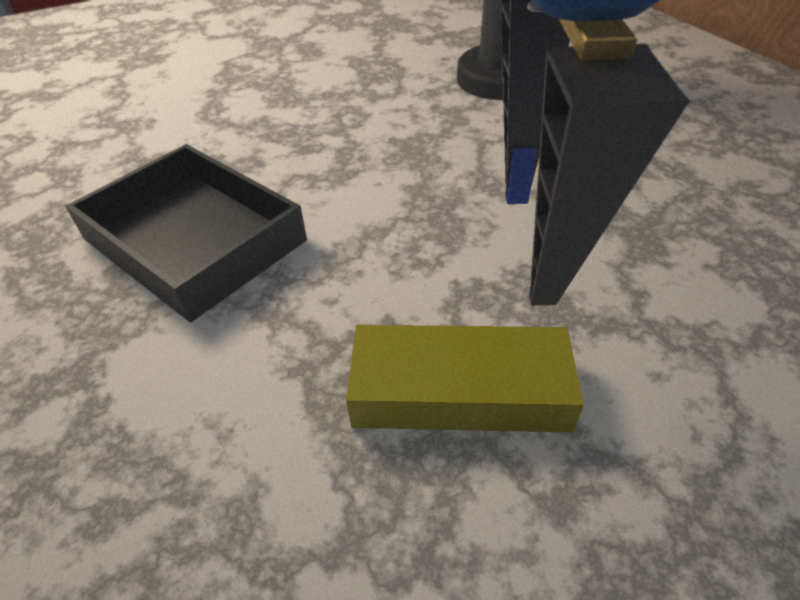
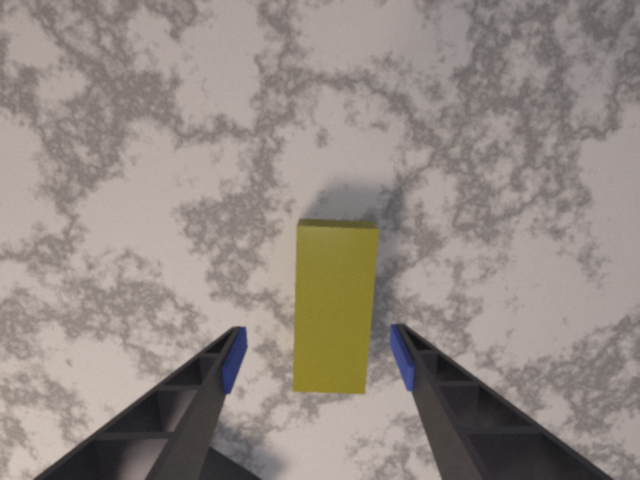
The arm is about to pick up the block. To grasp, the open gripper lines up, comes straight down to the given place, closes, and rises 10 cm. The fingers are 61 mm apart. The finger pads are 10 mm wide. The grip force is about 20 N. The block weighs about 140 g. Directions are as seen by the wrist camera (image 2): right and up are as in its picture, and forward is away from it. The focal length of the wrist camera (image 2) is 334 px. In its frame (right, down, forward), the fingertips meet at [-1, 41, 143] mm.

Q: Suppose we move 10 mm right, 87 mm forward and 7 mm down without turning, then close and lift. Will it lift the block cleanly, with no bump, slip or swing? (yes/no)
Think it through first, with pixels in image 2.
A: Open fingertips: [288, 309] and [377, 308]
Their height above the table: 16 mm
Way in: clear.
The fingers overlap it by 11 mm from their tips.
Width at the pads: 50 mm
Once gripped, the pads press on it head-on.
Weight: about 140 g
Center of mass: [332, 306], 1 mm horizontally from the middle of where it's gripped
The pads can hold that.
Answer: yes

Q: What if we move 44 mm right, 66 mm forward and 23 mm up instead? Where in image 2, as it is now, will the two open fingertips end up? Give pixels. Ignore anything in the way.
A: [341, 268] and [438, 267]

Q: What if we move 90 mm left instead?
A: [36, 336] and [179, 334]

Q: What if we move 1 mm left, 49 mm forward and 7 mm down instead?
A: [263, 324] and [369, 322]

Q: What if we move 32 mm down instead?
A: [247, 412] and [389, 410]
